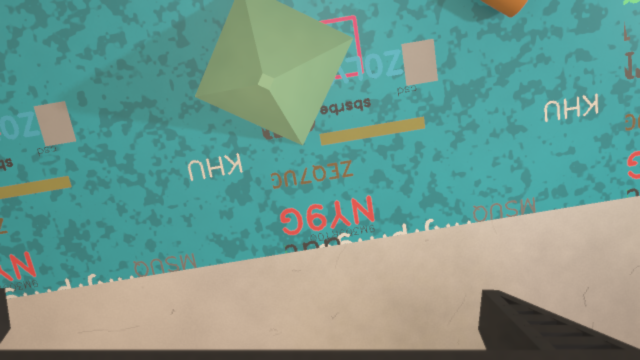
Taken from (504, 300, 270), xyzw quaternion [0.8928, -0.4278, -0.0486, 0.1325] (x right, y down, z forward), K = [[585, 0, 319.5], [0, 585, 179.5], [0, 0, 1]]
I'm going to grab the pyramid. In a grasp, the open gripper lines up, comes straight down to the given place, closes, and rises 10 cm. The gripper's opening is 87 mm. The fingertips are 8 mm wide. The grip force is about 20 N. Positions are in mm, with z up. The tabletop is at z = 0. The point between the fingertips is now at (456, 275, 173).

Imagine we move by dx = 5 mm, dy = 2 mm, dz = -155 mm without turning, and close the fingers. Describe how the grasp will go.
It slips out as the fingers close.
